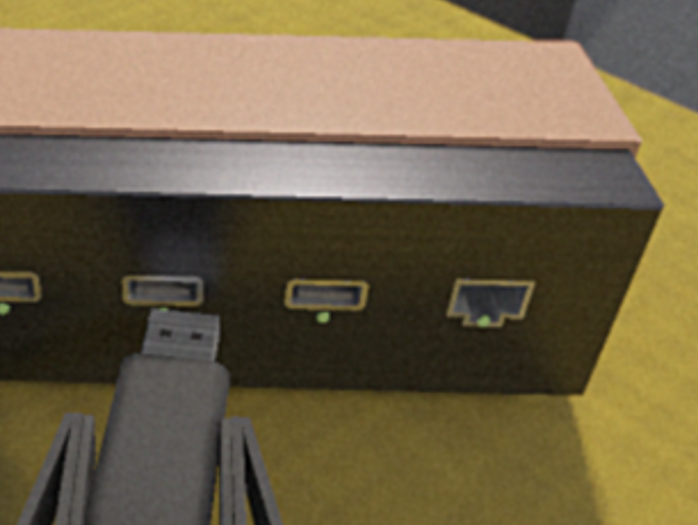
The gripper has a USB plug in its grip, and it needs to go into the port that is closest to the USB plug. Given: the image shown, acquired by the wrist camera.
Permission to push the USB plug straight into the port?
Not yet. Swing the USB plug's rear end 7 degrees right, pivoting on its tip. Shift the USB plug 4.2 mm left and 3.2 mm toward the camera. Then push it straight in.

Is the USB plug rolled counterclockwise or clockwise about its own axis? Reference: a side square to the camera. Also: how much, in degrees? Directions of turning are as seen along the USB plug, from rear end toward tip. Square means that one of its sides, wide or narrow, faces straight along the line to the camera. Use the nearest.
7 degrees counterclockwise

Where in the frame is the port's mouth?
(162, 290)

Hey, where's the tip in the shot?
(185, 320)

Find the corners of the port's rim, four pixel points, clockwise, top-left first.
(128, 279), (197, 281), (197, 301), (128, 299)

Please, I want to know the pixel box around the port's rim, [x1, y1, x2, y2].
[128, 279, 197, 301]

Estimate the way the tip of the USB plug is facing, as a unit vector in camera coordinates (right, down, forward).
[0.13, -0.63, 0.76]

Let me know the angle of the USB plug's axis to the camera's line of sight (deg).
45

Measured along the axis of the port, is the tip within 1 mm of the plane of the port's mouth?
no

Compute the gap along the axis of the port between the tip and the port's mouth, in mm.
4.2

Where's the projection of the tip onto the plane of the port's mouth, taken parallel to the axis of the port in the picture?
(185, 304)

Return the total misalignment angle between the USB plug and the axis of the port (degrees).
7
